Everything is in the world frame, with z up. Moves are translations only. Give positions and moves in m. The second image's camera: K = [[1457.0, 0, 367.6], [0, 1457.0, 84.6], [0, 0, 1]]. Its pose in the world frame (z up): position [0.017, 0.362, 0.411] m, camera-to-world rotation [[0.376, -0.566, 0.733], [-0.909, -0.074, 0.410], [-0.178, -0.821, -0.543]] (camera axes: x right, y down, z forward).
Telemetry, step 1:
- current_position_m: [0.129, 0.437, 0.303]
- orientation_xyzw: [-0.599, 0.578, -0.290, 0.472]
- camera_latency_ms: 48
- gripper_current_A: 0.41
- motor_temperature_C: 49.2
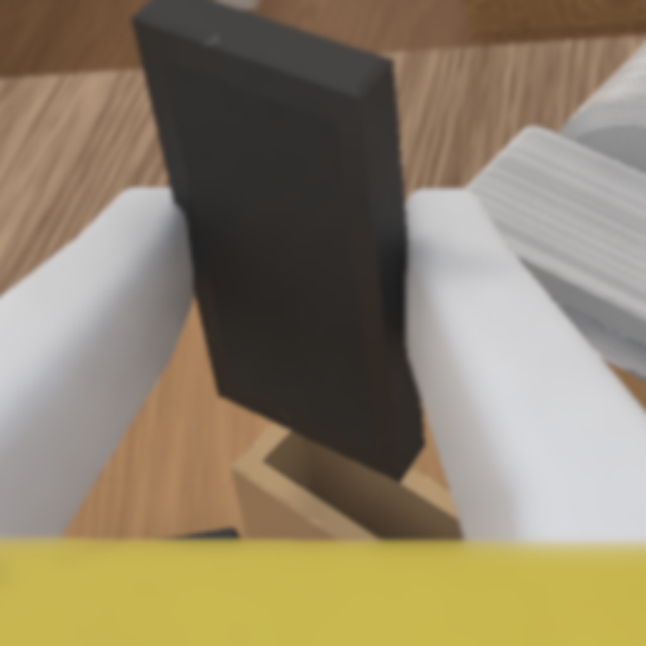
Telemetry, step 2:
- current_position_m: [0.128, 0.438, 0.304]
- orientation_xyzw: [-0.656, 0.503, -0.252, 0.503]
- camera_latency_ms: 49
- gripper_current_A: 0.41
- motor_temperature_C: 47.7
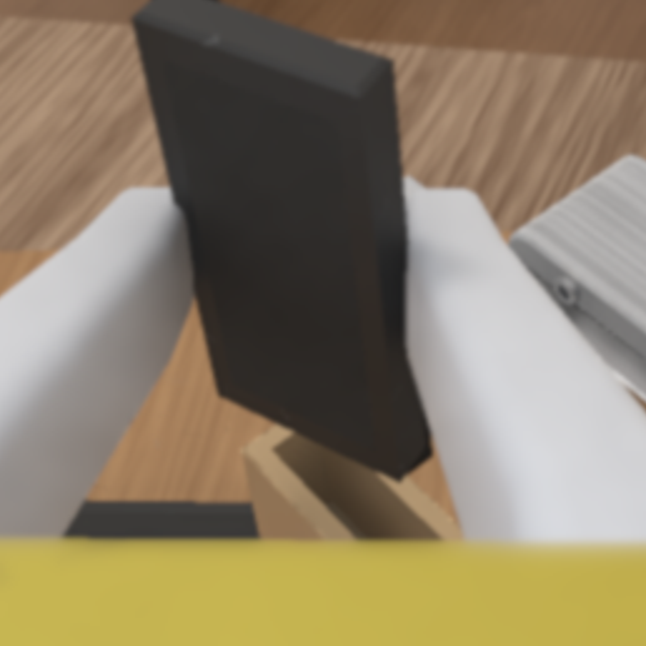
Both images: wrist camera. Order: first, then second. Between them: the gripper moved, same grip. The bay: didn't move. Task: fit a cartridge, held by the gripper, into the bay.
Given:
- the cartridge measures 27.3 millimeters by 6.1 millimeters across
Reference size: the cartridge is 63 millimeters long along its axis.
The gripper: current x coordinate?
0.128

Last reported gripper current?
0.41 A

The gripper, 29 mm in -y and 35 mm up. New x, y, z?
[0.128, 0.409, 0.339]
